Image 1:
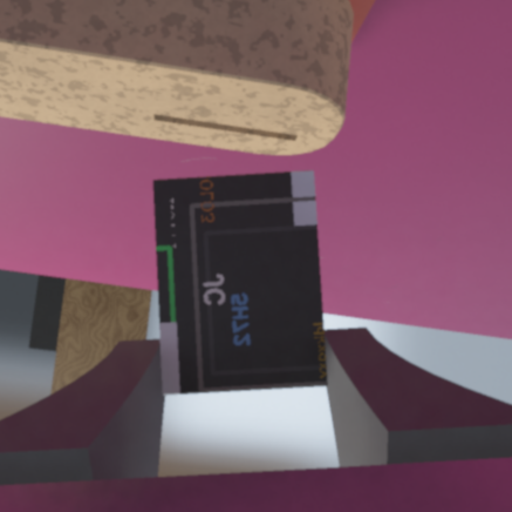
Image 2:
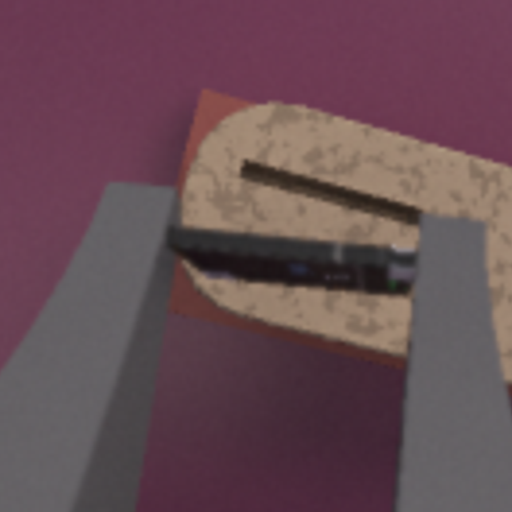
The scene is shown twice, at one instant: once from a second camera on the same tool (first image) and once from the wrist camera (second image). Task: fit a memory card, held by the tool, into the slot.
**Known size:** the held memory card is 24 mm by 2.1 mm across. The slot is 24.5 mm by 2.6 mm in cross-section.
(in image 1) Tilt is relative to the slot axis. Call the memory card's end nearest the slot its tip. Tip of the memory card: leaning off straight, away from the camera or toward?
Toward

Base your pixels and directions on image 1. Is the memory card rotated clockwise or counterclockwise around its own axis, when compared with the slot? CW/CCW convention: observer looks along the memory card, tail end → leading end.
counterclockwise

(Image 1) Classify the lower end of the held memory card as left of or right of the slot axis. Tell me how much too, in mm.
1.9 mm right

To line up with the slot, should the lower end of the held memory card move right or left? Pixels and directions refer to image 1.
left

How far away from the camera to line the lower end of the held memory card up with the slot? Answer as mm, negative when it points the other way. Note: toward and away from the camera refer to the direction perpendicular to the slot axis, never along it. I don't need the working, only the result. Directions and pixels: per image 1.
12.2

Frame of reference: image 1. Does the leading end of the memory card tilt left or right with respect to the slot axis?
left

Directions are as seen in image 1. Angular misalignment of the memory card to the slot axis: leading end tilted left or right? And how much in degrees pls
9 deg left

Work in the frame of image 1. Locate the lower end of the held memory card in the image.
(233, 176)

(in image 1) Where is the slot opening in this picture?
(226, 127)

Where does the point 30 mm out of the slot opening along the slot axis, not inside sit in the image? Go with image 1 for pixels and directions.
(207, 302)

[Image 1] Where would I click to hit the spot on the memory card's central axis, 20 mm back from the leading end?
(240, 309)

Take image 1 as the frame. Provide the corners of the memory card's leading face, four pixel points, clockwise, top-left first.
(152, 179), (313, 169), (312, 173), (154, 183)

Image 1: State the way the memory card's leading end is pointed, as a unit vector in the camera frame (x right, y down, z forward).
[-0.06, -1.00, 0.08]

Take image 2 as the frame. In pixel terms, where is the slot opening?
(333, 193)

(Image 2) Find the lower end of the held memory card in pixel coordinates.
(310, 279)

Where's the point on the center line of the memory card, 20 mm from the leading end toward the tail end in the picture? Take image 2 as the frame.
(300, 261)

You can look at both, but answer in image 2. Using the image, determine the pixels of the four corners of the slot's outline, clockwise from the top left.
(243, 158), (424, 209), (420, 227), (238, 177)

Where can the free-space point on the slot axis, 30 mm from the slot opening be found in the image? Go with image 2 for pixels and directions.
(364, 168)

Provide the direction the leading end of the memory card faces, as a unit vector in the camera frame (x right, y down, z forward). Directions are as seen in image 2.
[-0.11, 0.11, 0.99]

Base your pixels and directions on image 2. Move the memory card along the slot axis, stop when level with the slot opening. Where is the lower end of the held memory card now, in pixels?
(301, 282)

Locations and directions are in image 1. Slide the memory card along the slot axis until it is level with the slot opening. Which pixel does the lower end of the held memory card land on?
(241, 97)
